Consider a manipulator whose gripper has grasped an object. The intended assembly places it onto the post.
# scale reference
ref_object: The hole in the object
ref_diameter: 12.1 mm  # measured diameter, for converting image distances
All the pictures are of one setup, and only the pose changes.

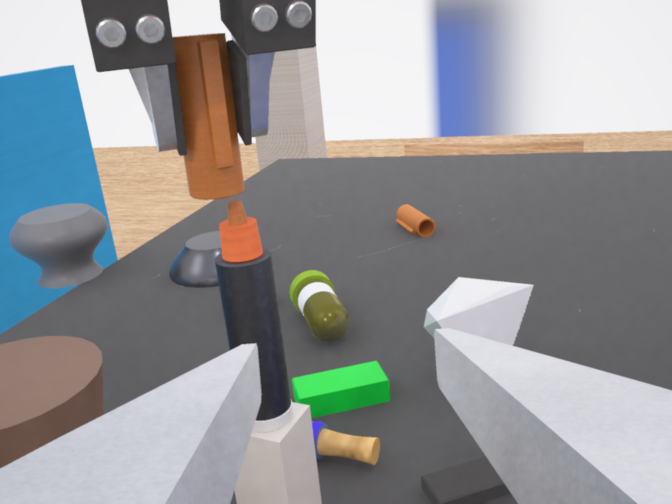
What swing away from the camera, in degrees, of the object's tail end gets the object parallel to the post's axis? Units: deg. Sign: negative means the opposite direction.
-0.2

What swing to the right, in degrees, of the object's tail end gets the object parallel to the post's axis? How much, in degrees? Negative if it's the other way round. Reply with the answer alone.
-1.2

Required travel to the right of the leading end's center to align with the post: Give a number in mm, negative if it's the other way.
4.2
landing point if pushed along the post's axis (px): [219, 202]

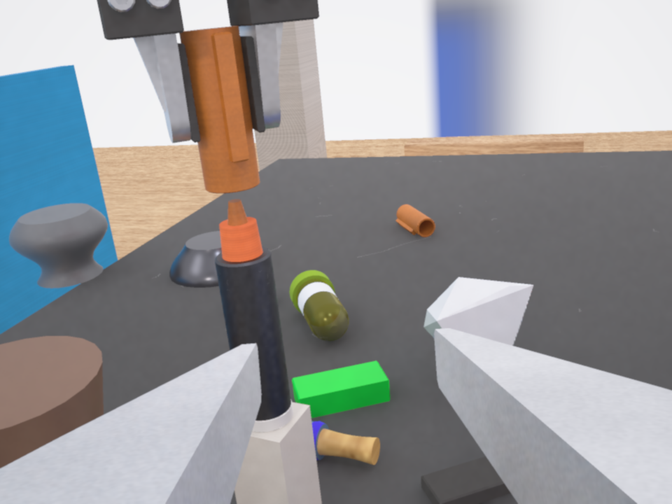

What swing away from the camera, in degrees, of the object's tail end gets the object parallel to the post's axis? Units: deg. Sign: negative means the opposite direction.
0.0

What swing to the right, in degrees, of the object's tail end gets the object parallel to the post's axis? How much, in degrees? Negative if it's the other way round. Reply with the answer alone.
0.0

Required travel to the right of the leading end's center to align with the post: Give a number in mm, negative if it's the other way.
-0.1

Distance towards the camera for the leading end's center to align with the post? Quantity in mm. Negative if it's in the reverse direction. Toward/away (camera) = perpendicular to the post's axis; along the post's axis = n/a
0.0
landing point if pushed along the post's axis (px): [235, 200]

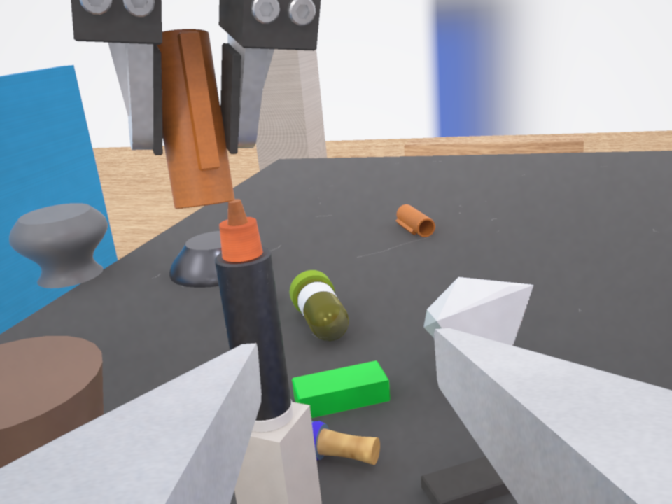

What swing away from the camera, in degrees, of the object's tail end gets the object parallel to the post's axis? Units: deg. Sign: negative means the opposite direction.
-13.1

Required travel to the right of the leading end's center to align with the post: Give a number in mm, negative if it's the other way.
7.7

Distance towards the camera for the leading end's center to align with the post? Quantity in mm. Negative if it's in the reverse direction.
-15.5
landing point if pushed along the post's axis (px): [207, 221]

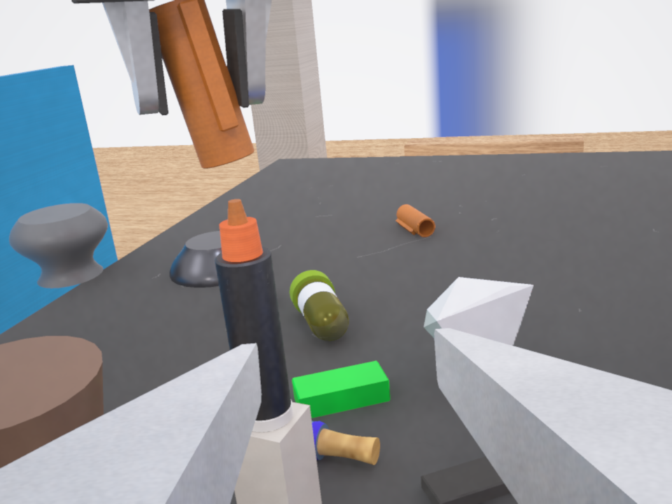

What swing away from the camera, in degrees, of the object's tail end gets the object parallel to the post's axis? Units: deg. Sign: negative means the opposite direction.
-4.0

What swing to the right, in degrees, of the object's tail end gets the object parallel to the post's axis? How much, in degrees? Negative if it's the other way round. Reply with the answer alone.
10.4

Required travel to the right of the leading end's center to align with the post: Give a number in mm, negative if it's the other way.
0.0

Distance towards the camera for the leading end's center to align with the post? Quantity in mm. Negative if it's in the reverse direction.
-0.2
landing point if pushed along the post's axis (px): [234, 201]

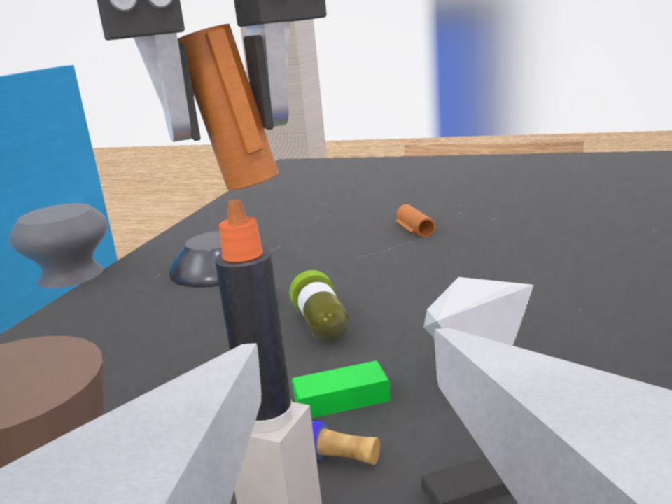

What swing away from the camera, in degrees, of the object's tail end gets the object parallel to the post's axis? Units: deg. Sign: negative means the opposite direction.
-6.0

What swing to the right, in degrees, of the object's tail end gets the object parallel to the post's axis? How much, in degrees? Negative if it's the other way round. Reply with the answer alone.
10.7

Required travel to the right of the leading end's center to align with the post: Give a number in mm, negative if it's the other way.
-5.8

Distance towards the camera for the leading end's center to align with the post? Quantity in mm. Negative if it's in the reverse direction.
1.5
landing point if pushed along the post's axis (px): [255, 196]

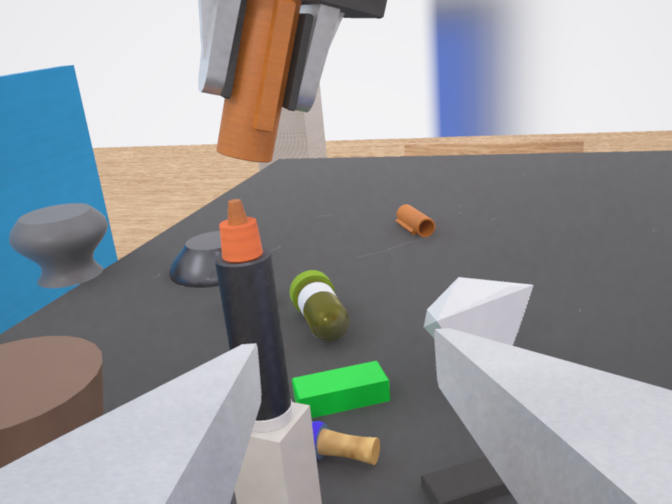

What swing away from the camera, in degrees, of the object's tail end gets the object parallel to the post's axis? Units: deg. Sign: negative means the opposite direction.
-2.1

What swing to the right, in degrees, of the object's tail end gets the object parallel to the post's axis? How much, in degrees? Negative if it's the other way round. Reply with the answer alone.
-17.8

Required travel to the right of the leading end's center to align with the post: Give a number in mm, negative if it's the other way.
-4.3

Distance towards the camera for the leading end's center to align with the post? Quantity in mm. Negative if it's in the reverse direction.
-3.0
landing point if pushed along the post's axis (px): [250, 201]

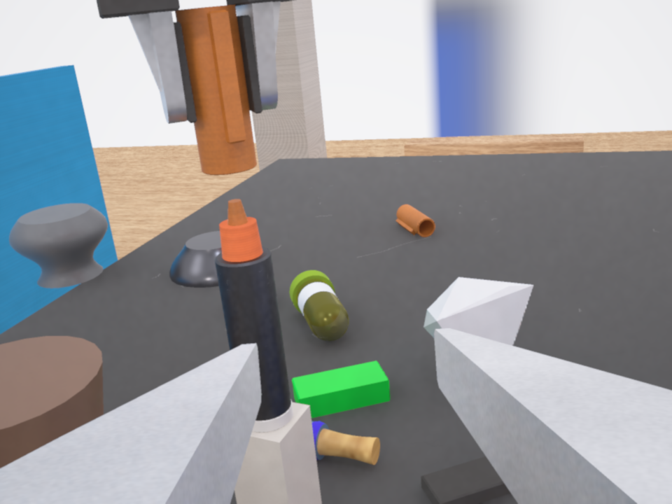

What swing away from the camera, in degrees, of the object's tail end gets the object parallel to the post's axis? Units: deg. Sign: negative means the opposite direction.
0.0

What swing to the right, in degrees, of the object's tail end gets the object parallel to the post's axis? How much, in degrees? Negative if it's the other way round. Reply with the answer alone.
0.0

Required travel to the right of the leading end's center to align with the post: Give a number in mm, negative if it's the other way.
0.0

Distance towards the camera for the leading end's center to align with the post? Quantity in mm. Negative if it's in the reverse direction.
0.0
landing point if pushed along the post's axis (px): [234, 200]
